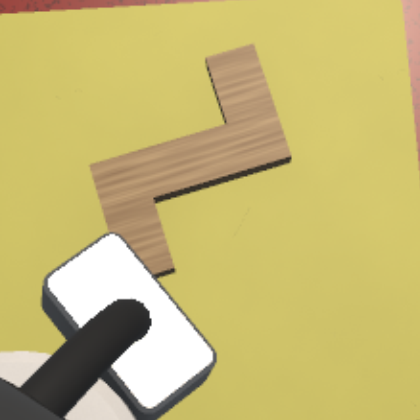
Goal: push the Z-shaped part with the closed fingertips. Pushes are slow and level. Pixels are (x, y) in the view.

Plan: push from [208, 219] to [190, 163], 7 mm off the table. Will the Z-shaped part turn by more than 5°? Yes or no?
No
